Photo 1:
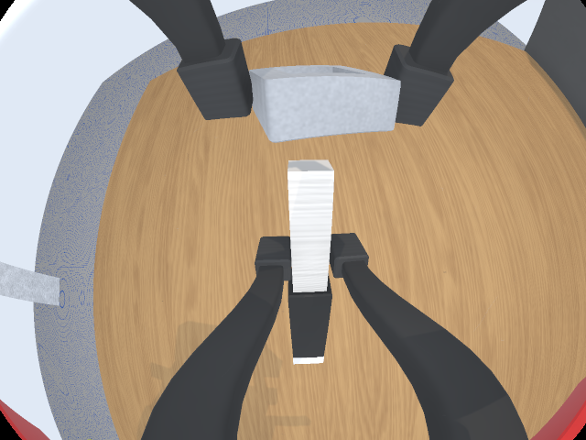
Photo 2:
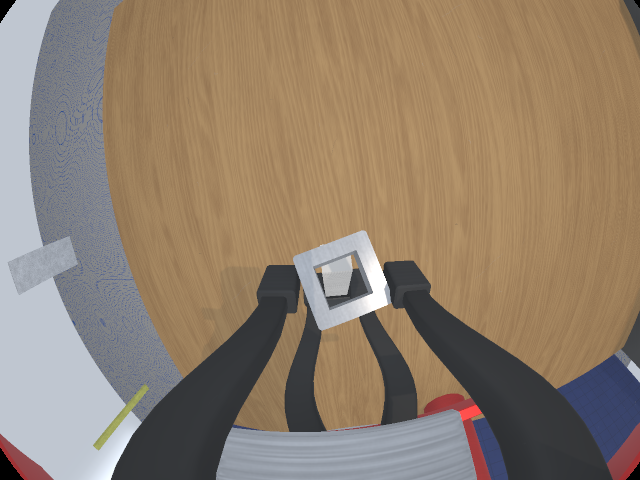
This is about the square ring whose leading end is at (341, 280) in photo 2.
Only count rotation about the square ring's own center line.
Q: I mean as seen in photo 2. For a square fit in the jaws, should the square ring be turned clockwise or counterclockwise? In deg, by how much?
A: 19.1° clockwise
